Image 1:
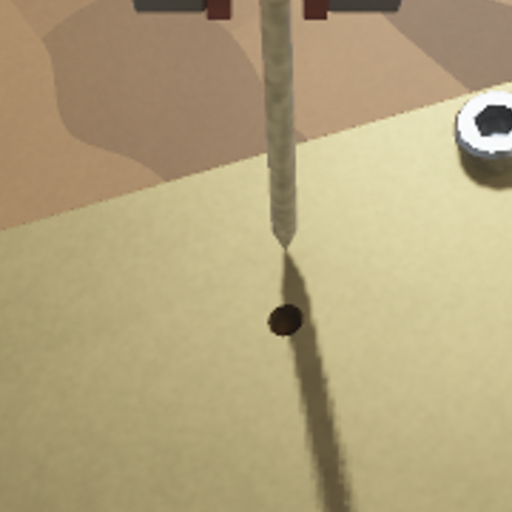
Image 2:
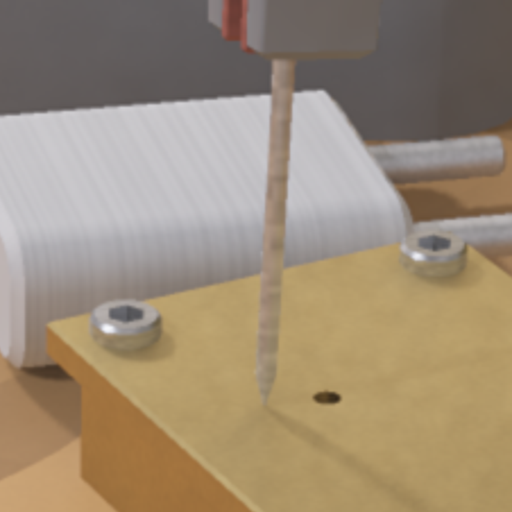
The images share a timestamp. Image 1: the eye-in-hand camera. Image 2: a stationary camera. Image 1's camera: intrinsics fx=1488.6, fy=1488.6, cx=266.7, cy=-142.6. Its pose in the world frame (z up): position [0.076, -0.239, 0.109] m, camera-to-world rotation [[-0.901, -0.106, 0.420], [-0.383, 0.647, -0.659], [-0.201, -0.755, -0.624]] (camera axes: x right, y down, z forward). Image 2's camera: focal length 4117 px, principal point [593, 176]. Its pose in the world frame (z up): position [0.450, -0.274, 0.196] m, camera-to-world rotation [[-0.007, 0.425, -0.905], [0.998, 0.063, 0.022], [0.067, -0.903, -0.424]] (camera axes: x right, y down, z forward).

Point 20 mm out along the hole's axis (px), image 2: [336, 201]
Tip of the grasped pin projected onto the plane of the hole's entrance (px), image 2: [264, 406]
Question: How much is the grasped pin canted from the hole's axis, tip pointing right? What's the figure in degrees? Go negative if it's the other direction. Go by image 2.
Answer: -1.0
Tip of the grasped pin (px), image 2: [264, 404]
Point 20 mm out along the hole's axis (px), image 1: [225, 145]
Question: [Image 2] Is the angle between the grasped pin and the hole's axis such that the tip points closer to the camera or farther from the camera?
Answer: Closer
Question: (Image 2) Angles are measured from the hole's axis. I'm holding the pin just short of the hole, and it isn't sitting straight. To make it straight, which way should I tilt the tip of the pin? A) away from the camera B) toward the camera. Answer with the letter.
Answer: A
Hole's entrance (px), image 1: [285, 320]
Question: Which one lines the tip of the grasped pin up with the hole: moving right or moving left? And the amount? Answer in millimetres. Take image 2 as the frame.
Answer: Right, 5.7 mm
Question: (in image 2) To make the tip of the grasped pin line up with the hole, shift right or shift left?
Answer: Right
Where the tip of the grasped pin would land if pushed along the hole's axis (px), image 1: [285, 249]
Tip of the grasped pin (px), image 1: [285, 248]
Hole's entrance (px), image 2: [327, 398]
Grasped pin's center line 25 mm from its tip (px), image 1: [276, 39]
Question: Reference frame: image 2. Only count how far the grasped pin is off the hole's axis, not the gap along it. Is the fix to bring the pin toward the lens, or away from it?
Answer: Away from the lens, 2.0 mm.
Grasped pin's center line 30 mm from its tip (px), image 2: [282, 85]
